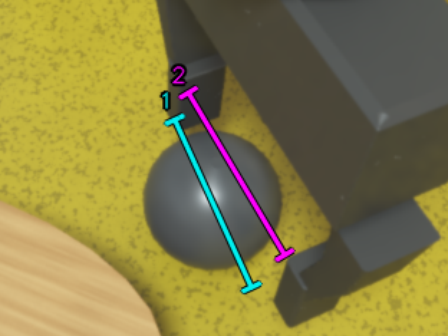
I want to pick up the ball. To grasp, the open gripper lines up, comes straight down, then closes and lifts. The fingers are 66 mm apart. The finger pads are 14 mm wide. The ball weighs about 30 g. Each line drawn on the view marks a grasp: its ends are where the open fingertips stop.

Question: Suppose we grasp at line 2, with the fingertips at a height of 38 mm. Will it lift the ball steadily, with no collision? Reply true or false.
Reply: false
